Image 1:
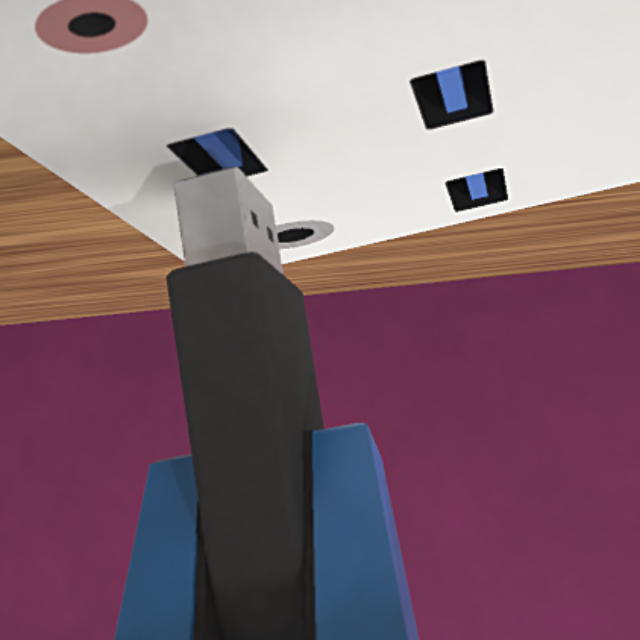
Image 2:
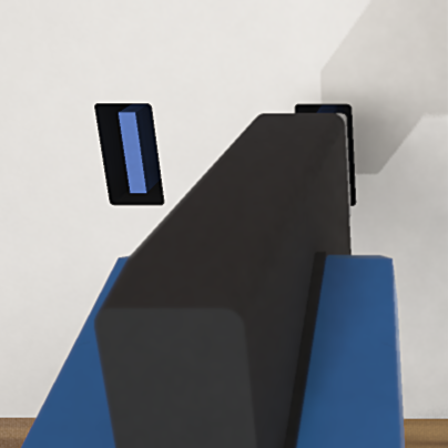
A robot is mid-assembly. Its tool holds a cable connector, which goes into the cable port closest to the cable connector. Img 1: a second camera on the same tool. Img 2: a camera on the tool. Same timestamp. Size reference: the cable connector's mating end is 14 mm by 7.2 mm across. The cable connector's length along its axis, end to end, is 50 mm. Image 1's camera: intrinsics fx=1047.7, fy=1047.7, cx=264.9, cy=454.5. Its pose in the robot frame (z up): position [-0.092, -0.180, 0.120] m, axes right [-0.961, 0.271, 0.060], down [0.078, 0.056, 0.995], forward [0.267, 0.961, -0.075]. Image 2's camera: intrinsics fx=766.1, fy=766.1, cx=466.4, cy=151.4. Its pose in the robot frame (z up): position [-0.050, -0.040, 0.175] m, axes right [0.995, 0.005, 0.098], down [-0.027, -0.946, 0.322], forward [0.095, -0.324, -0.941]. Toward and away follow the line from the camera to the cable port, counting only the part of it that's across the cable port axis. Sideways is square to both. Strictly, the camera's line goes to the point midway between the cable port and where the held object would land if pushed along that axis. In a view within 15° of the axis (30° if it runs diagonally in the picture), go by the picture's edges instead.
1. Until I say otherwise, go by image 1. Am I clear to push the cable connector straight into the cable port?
Yes. It's lined up and straight, so slide it straight in.
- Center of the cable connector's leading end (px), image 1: (224,193)
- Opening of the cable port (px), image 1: (219,158)
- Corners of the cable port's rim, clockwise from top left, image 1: (164,144), (232,126), (269,170), (208,186)
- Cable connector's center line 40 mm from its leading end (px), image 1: (280,557)
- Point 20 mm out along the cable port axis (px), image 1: (247,336)
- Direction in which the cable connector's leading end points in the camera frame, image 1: [-0.15, -0.98, 0.10]
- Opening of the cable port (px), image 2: (325,156)
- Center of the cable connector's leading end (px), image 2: (320,166)
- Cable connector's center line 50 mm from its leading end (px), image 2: (185,430)
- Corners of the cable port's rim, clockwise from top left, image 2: (293,103), (351,103), (356,206), (301,206)
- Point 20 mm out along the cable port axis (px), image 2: (293,217)
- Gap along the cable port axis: 4 mm
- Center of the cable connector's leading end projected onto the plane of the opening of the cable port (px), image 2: (326,156)
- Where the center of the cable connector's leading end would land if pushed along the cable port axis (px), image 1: (219,158)
